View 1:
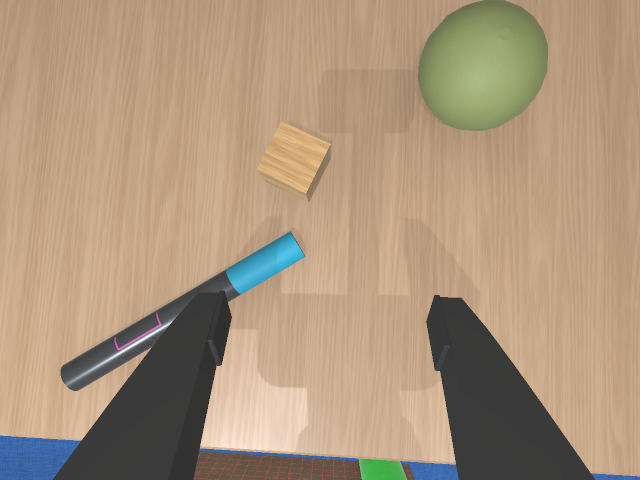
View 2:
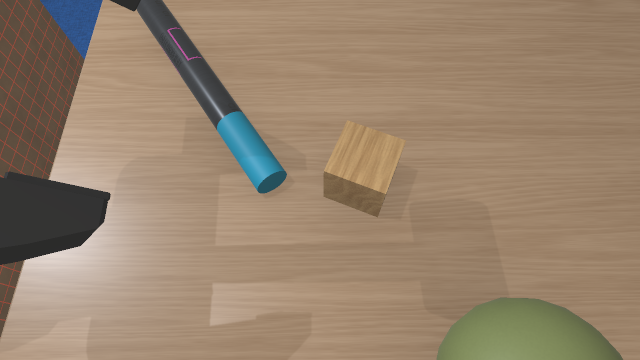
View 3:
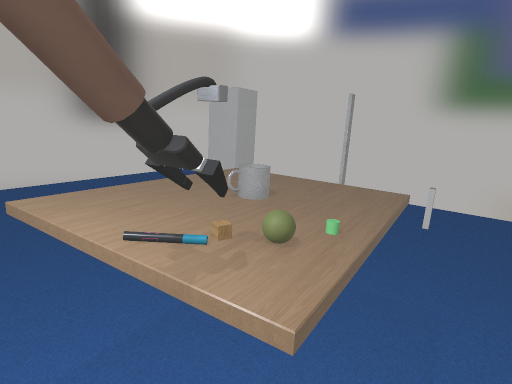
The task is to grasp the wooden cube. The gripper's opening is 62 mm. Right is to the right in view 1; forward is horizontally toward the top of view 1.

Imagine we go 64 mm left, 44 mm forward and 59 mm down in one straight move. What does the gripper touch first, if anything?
Nothing
